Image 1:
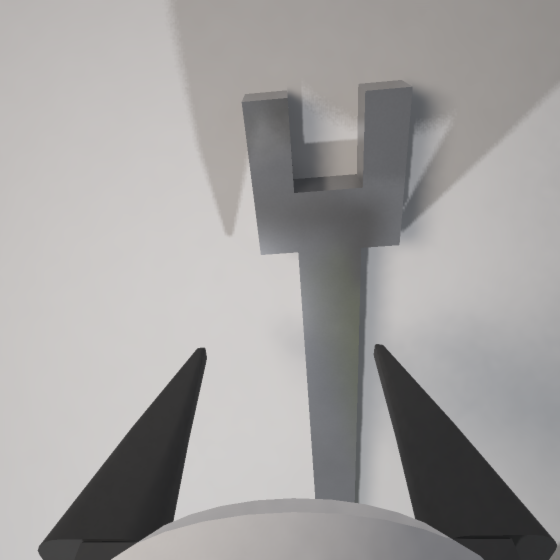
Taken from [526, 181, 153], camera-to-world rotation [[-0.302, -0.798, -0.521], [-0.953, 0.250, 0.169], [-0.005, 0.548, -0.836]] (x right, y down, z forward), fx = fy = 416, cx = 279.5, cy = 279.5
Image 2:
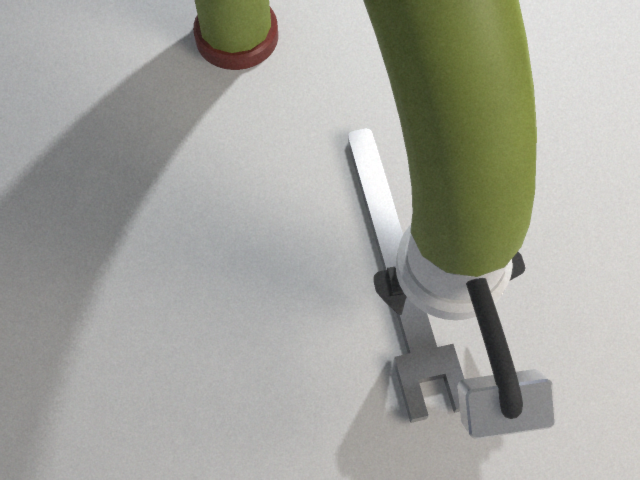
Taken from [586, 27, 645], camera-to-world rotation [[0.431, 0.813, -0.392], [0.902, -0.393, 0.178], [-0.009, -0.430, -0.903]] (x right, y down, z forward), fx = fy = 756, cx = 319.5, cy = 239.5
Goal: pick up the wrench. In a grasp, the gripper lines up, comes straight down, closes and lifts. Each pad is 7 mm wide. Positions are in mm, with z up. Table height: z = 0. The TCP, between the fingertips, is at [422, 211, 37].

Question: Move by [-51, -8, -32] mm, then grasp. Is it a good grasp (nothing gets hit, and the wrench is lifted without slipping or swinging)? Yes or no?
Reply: Yes

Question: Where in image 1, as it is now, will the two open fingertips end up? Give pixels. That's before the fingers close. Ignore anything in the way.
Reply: [270, 377] and [397, 374]

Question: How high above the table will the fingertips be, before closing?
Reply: 6 mm
